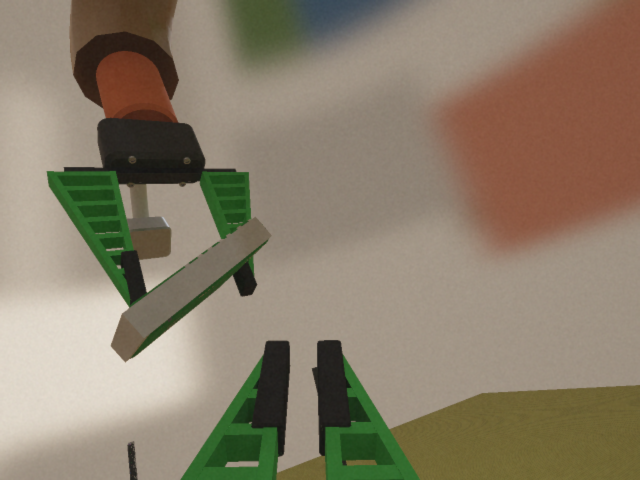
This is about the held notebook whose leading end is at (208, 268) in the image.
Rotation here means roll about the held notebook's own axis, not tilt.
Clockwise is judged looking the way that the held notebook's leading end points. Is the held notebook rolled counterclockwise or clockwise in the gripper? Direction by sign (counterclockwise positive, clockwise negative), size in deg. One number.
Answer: -29.1
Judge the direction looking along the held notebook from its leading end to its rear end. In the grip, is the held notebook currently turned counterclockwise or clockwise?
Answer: Counterclockwise
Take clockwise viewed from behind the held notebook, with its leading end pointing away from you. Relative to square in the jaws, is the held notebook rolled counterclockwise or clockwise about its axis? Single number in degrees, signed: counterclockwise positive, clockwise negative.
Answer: -29.1
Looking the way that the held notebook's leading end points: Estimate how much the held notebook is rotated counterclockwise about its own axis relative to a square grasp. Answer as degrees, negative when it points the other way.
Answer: -29.1
